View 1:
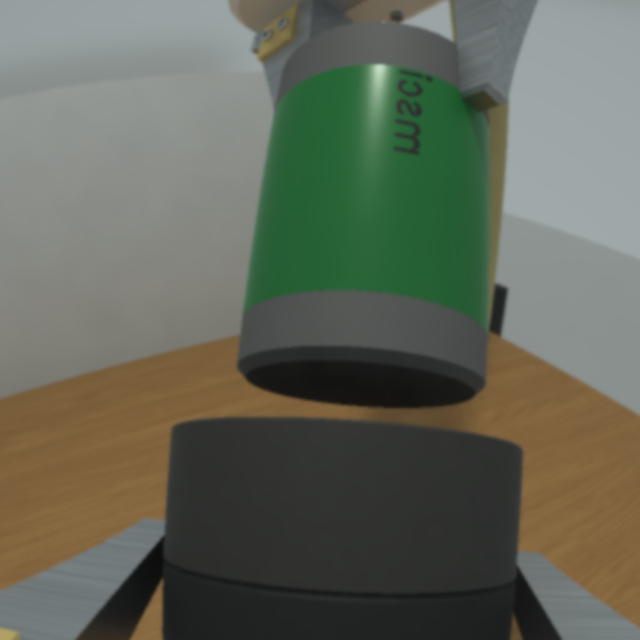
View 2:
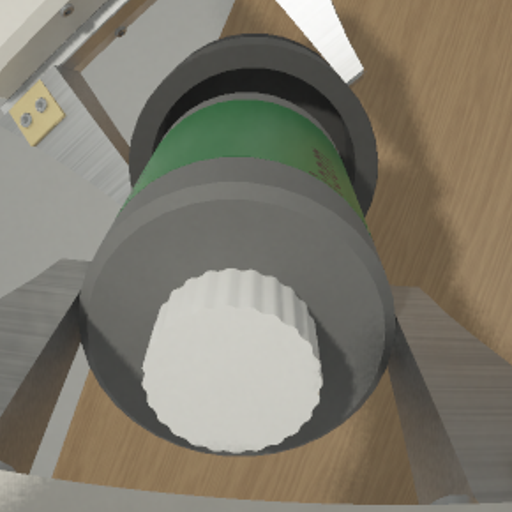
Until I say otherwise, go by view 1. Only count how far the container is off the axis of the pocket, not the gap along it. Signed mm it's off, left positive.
-2 mm
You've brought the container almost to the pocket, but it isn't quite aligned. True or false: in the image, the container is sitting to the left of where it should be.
False
